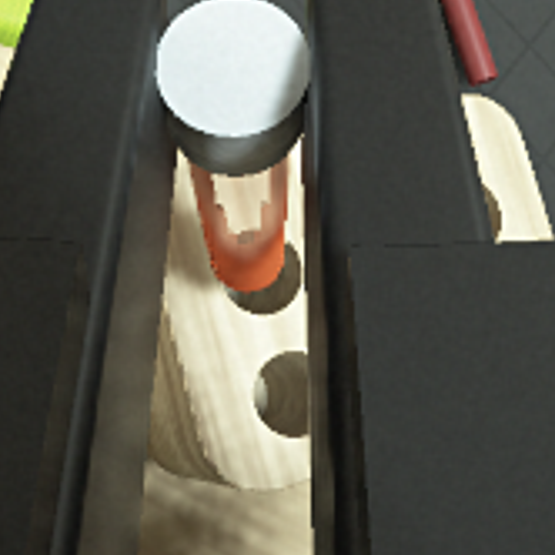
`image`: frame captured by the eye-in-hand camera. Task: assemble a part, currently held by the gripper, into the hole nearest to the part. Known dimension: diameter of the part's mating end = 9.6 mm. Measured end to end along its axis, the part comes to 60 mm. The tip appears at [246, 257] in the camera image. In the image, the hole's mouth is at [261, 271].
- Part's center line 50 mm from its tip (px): [236, 115]
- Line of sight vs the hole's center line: 23°
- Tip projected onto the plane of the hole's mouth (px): [219, 268]
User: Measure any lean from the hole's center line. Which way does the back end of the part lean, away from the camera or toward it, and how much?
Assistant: Toward the camera, 18 degrees.
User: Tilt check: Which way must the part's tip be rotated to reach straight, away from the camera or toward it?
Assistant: The tip must be rotated 18° toward the camera.
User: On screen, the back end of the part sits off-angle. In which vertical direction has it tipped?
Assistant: Up
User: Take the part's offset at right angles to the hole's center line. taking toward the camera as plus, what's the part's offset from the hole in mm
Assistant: +5.7 mm
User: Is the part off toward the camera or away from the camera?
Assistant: toward the camera
